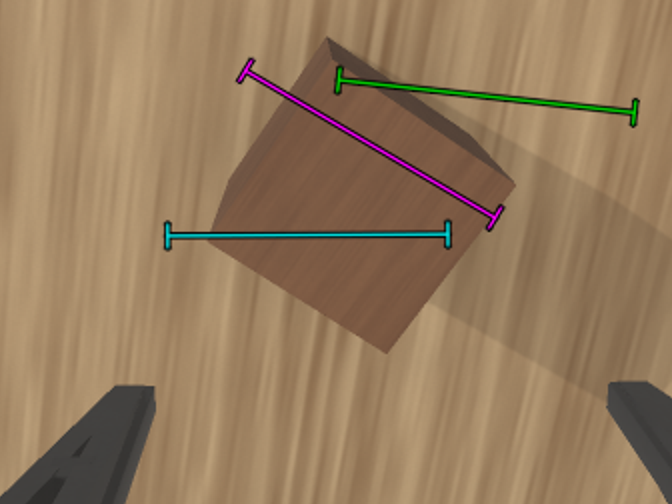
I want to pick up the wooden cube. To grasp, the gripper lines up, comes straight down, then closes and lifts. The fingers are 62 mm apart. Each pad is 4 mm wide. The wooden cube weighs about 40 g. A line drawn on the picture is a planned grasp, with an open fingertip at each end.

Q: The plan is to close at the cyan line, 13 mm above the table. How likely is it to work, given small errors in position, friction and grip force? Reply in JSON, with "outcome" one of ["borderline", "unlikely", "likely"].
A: {"outcome": "unlikely"}
